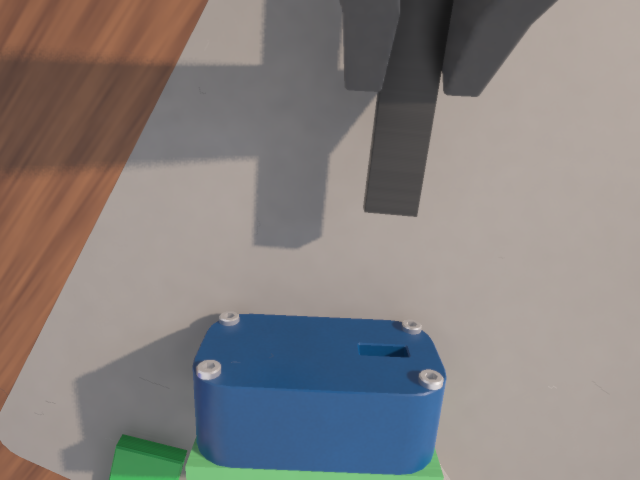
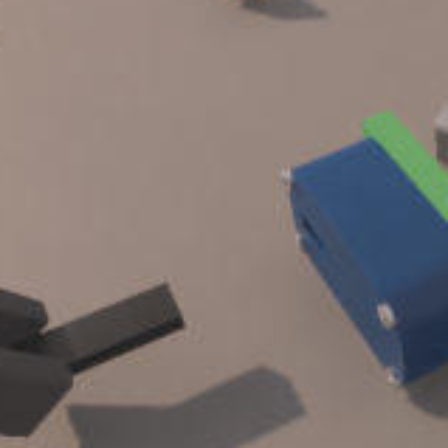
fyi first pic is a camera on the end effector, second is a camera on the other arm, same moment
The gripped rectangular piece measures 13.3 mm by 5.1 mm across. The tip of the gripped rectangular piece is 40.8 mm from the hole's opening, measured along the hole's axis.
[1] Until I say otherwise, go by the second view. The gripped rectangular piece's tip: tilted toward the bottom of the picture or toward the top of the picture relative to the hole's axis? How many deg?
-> 2° down
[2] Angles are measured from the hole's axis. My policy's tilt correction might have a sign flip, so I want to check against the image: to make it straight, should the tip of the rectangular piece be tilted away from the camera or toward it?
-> The tip should be tilted away from the camera.
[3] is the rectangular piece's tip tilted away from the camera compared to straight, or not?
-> no
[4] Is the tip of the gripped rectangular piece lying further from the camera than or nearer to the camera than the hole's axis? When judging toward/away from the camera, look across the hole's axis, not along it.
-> Nearer
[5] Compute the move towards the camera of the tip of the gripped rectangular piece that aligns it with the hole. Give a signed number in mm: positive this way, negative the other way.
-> -2
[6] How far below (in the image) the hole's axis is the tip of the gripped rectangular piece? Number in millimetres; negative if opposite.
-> 2
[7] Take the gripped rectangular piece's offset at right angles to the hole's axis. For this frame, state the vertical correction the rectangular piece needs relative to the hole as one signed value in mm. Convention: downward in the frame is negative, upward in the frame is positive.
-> +2 mm
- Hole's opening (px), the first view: (383, 349)
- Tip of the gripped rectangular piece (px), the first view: (389, 212)
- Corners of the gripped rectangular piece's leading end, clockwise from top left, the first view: (362, 207), (413, 211), (417, 217), (364, 212)
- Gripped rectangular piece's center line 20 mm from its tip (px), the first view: (401, 131)
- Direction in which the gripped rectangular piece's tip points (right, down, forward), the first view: [-0.09, 0.94, 0.33]
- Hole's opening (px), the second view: (313, 235)
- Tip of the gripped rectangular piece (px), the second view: (176, 304)
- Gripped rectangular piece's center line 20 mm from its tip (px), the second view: (99, 336)
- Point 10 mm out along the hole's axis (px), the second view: (280, 250)
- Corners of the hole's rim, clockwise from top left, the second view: (301, 214), (323, 244), (325, 257), (304, 227)
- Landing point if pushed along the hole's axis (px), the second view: (317, 240)
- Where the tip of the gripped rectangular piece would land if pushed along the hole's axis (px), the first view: (375, 349)
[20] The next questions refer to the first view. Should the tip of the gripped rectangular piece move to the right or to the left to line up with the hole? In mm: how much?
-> 2 mm right
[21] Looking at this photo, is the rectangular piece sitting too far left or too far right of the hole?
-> It's sitting too far left.
